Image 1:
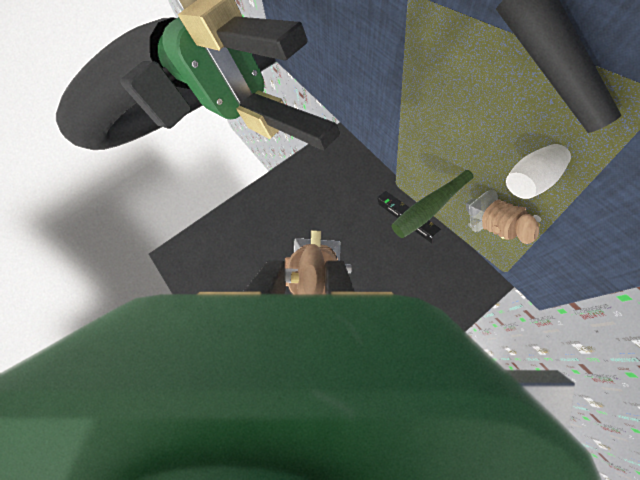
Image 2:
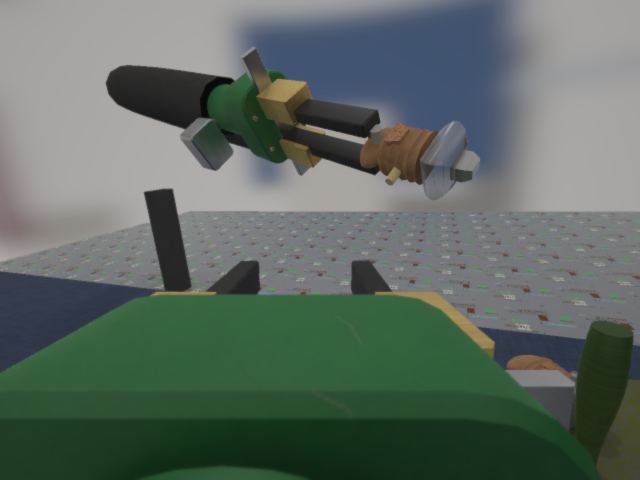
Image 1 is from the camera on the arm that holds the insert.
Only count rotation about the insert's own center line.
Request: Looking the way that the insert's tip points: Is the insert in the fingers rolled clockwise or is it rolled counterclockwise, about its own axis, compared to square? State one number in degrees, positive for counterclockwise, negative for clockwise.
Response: -4
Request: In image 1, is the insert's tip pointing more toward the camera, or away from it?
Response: Away
